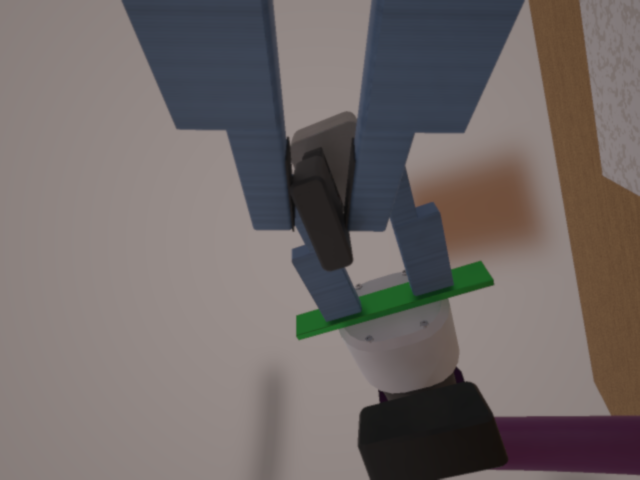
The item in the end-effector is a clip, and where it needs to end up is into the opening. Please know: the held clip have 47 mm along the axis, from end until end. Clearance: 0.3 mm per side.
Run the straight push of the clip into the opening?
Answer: Not yet. Shift the clip 0.9 mm to the right and 3.1 mm away from the viewer. Then guide it straight in.
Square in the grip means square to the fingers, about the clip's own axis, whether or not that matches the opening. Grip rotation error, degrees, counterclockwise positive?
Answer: +21°
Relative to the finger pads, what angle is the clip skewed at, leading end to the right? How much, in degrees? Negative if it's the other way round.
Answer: 0
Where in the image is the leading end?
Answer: (323, 178)
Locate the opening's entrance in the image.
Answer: (325, 185)
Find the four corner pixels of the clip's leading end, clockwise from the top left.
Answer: (303, 153), (321, 146), (341, 202), (324, 207)
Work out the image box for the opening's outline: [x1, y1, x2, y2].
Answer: [303, 149, 345, 217]
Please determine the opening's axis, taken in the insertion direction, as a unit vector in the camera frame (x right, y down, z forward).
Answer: [0.00, -0.48, 0.88]
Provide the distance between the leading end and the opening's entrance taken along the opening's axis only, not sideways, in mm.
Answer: 0.2 mm
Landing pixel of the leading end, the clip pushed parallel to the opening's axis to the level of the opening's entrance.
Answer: (323, 178)
